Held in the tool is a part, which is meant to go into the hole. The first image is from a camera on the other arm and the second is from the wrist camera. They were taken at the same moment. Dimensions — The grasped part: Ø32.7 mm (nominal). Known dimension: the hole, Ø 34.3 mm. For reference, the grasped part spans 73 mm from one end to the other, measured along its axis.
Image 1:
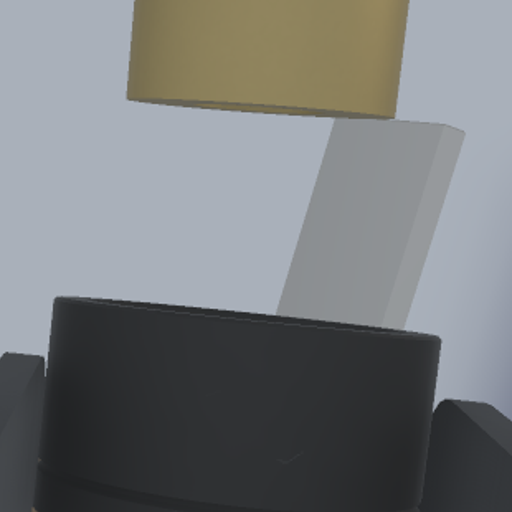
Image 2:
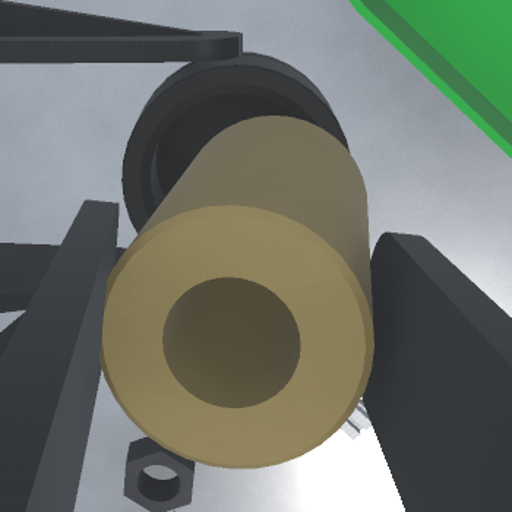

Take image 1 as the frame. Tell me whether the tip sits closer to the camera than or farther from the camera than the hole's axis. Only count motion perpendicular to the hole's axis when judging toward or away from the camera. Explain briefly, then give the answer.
Image 1: tip at (258, 109), hole at (244, 315)
Image 2: tip at (273, 207), hole at (236, 180)
Let g be the gap along the axis, d the offset away from image 1's camera, and s the offset to the right in image 1
s ≈ -1.1 mm
In image 1 it looks 25.4 mm out along the axis: 1.0 g + 0.02 d = 25.4
In image 2 it looks 6.5 mm across the axis (right is positive): 1.0 d - 0.08 s = 6.5
Solving: g = 25.3 mm, d = 6.4 mm
Final answer: farther
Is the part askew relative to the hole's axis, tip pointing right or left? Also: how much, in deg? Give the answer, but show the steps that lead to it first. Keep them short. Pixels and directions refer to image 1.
Tip at (258, 109)
10 mm back along its center line: (267, 25)
If it were straight, that would be at (268, 26)
The difference has a component of 0.9 px left
At about 8.28 px/mm, that's 0.9 / 8.28 = 0.1 mm
Its back end leans asin(0.1 / 10) = 1° that way, so its tip points right
Final answer: 1° right
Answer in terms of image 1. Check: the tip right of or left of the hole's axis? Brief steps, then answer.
Tip at (258, 109), hole at (244, 315)
Gap along the axis ≈ 25.2 mm
Pushed straight in, it lands at (235, 313)
Its miss has a component of 8.7 px left
Scale that way ≈ 8.26 px/mm
Offset = 8.7 / 8.26 = 1.1 mm
Final answer: left
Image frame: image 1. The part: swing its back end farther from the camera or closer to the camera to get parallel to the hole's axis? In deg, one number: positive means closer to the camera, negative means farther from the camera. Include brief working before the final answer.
If it were straight, the part would be seen about 98° from end-on
It's seen about 92° from end-on
Its back end leans 98 - 92 = 6° closer to the camera, so its tip points farther from the camera
Final answer: -6
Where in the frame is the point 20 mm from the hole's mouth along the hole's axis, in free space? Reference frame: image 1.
(263, 147)
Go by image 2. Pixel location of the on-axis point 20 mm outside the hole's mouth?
(236, 203)
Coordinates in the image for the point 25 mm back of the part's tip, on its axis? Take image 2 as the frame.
(262, 241)
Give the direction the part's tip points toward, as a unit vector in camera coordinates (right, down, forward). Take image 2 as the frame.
[0.21, -0.24, 0.95]
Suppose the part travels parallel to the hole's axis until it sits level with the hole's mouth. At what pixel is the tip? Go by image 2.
(269, 177)
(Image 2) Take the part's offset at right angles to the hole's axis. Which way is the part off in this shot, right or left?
It's off to the right.
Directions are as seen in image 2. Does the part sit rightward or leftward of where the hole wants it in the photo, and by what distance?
Rightward, 6.5 mm
